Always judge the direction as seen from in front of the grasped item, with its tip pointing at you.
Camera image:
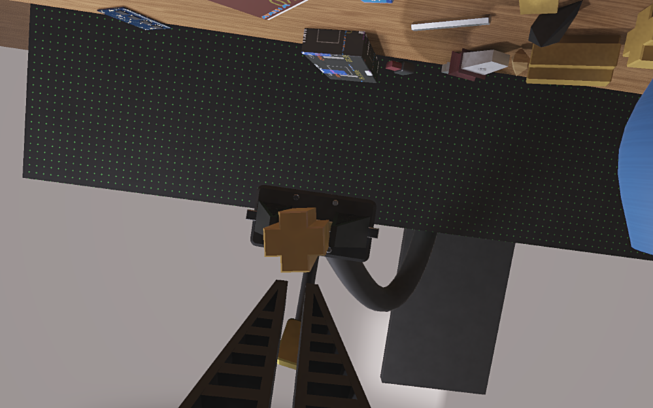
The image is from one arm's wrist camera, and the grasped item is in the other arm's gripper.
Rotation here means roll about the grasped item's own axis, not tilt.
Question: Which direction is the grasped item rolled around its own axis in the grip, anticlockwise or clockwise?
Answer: anticlockwise
